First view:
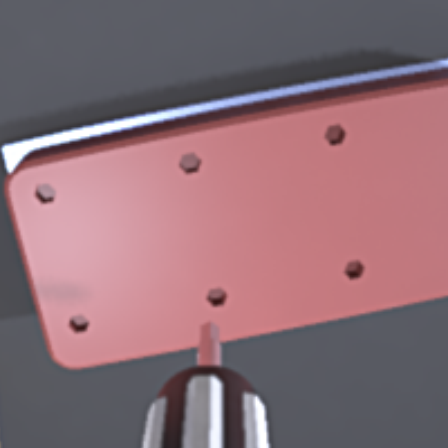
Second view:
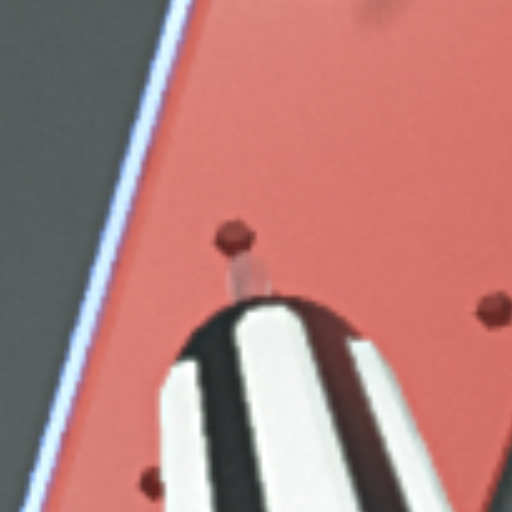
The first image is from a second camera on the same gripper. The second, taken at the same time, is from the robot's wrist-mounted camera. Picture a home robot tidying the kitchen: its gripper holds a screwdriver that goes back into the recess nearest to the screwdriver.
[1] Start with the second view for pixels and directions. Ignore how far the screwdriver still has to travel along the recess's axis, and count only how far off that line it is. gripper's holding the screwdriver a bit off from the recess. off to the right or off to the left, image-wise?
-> to the right
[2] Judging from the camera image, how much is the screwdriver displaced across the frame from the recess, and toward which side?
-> 1.1 mm toward the right
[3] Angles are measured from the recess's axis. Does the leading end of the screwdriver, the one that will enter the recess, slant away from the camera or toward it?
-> away
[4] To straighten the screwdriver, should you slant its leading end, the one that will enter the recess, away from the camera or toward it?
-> toward
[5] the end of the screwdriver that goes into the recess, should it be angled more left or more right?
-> right
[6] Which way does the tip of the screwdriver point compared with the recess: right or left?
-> Left
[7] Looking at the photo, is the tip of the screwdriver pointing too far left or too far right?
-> It's pointing too far left.
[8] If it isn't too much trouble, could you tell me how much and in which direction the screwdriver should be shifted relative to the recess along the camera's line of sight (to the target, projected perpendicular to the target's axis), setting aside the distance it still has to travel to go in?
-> 3.1 mm away from the camera
